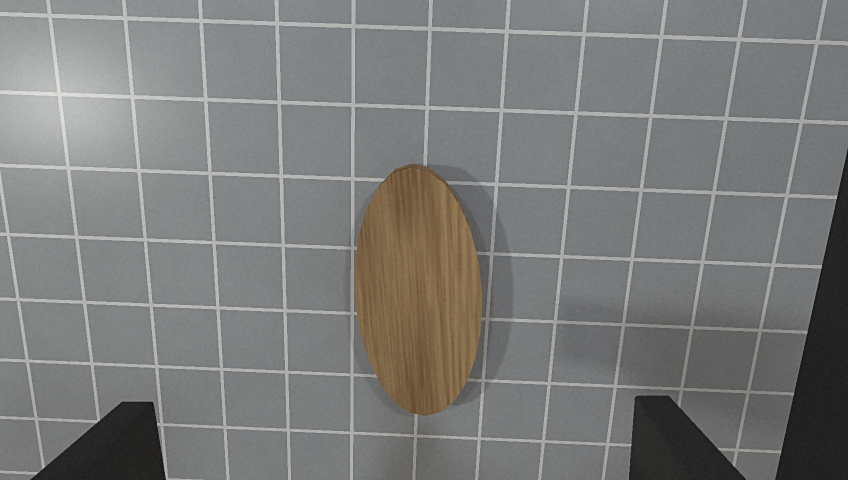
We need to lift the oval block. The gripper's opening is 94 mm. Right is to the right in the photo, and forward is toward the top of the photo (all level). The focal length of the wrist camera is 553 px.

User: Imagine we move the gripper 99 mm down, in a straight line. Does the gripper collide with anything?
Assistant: No
